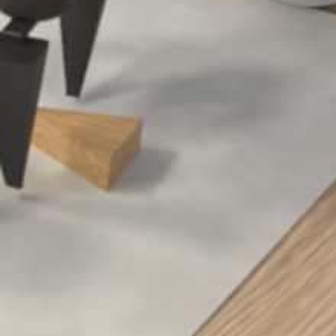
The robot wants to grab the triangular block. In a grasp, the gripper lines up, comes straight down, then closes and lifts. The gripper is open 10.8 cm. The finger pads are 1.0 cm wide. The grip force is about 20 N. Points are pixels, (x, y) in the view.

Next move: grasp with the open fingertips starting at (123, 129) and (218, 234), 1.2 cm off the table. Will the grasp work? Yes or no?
No
